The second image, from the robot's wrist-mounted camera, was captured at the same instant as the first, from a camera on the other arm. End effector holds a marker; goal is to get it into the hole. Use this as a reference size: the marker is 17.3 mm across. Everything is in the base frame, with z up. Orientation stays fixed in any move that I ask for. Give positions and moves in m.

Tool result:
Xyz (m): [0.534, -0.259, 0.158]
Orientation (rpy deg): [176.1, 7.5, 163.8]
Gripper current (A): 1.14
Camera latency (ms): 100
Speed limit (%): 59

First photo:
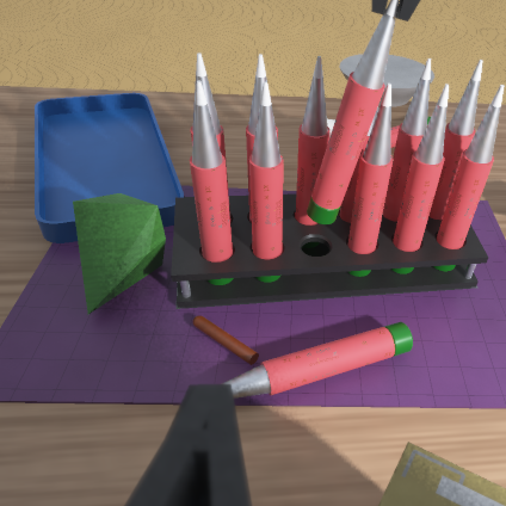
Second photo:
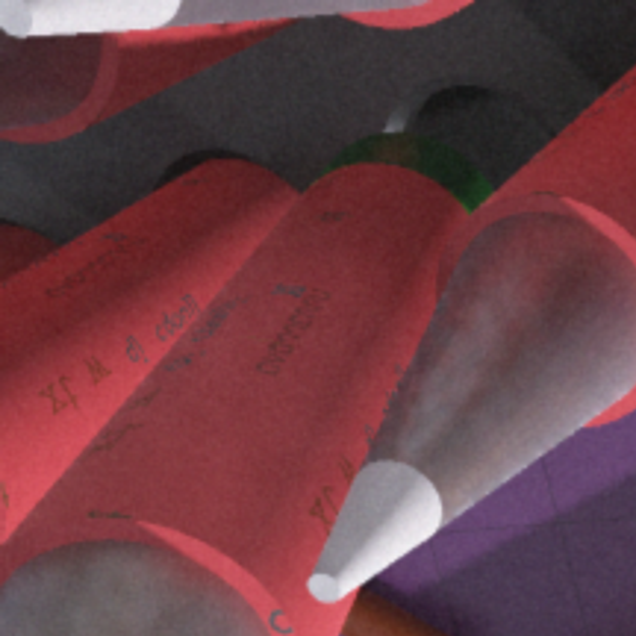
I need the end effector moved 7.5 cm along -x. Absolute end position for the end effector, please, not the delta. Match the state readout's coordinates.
[0.459, -0.259, 0.158]
